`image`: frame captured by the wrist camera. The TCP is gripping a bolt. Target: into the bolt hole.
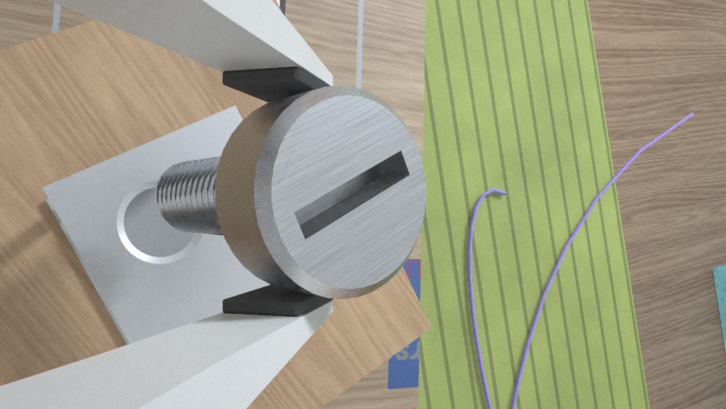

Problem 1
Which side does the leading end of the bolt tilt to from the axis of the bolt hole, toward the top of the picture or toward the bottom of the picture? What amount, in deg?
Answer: up, 4°
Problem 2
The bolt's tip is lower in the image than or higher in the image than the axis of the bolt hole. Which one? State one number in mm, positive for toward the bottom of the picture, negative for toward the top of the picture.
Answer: -6.1
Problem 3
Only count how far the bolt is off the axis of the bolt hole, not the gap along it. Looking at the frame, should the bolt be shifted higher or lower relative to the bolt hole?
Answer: Lower
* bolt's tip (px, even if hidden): (188, 196)
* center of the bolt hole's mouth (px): (161, 221)
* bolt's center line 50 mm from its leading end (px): (280, 194)
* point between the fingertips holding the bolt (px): (302, 193)
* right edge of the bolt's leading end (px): (219, 198)
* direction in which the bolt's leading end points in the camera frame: [-0.62, 0.00, 0.79]
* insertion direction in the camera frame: [-0.45, 0.07, 0.89]
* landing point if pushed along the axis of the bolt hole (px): (176, 202)
